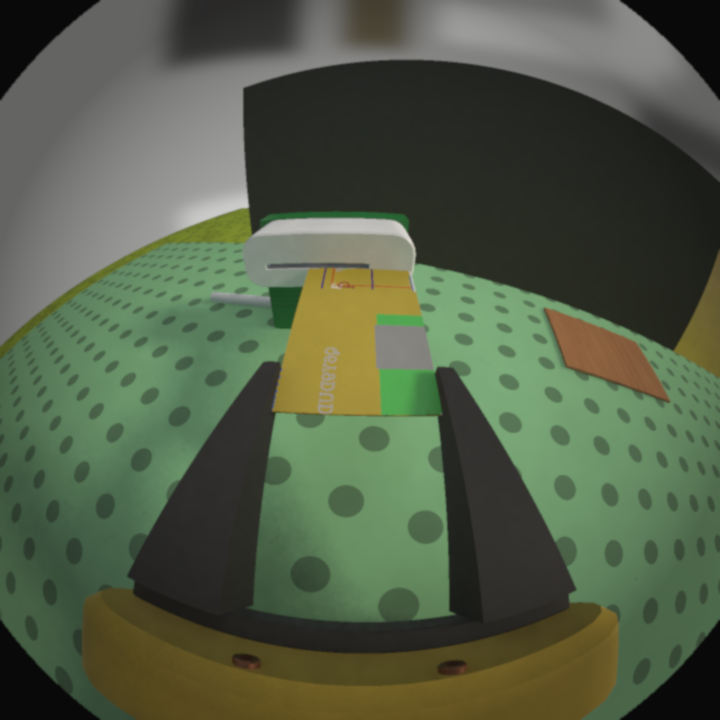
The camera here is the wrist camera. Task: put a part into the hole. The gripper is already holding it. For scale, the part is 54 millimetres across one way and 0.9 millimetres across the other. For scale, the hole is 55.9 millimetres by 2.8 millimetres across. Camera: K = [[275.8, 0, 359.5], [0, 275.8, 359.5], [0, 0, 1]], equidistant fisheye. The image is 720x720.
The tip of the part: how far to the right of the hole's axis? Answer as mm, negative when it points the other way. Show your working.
Tip at (359, 269), hole at (316, 265)
Gap along the axis ≈ 0.4 mm
Pushed straight in, it lands at (359, 268)
Its miss has a component of 43.2 px to the right
Scale that way ≈ 1.89 px/mm
Offset = 43.2 / 1.89 = 22.9 mm
So: 22.9

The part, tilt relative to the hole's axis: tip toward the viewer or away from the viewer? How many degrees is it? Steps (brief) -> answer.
If it were straight, the part would be seen about 22° from end-on
It's seen about 30° from end-on
Its tail end leans 30 - 22 = 8° away from the viewer, so its tip points toward the viewer
So: toward, 8°
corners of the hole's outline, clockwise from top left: (266, 264), (369, 264), (368, 268), (266, 269)
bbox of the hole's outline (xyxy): [266, 264, 369, 269]
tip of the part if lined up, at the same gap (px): (316, 266)
